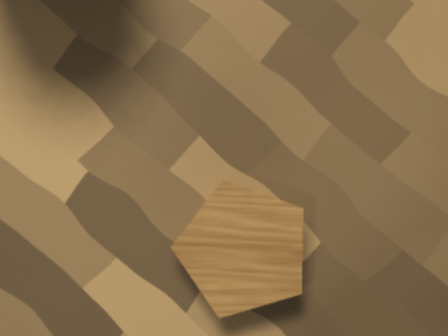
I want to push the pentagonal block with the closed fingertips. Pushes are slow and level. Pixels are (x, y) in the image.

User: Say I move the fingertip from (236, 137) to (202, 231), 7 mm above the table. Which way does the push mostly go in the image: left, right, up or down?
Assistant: down

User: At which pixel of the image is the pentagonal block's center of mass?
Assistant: (242, 249)

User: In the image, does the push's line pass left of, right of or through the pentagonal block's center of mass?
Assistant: Left of it

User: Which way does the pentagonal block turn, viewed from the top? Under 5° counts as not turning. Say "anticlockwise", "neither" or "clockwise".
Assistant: anticlockwise
